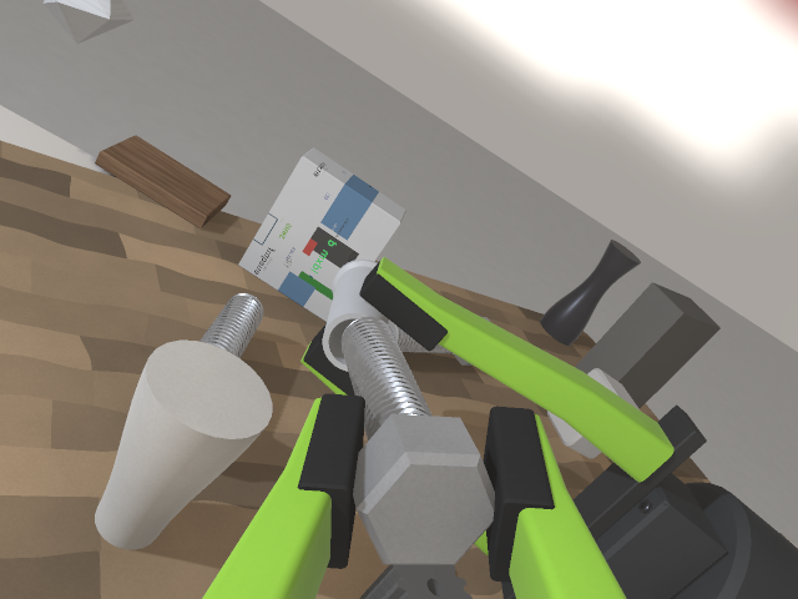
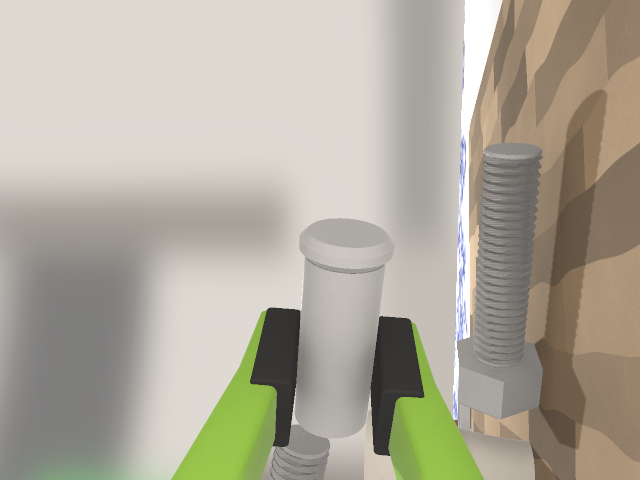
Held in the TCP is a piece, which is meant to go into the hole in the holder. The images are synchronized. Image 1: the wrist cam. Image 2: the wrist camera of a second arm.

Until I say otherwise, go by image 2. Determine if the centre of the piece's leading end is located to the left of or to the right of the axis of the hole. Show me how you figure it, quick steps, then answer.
Tip at (304, 439), hole at (330, 412)
Gap along the axis ≈ 10.0 mm
Pushed straight in, it lands at (306, 410)
Its miss has a component of 24.6 px to the left
Scale that way ≈ 3.59 px/mm
Offset = 24.6 / 3.59 = 6.9 mm
=> Left
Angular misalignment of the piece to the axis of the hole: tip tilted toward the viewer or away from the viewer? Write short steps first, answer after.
Tip at (304, 439)
10 mm back along its center line: (297, 469)
If it were straight, that would be at (302, 466)
The difference has a component of 4.0 px toward the viewer
At about 2.6 px/mm, that's 4.0 / 2.6 = 1.5 mm
Its tail end leans asin(1.5 / 10) = 9° that way, so its tip points away from the viewer
=> Away
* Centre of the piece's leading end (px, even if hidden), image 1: (367, 340)
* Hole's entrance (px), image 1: (354, 343)
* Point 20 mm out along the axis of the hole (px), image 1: (350, 371)
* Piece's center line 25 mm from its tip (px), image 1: (381, 378)
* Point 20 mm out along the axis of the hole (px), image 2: (325, 468)
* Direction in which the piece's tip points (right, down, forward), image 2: [0.19, -0.95, -0.23]
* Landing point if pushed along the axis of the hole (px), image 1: (368, 327)
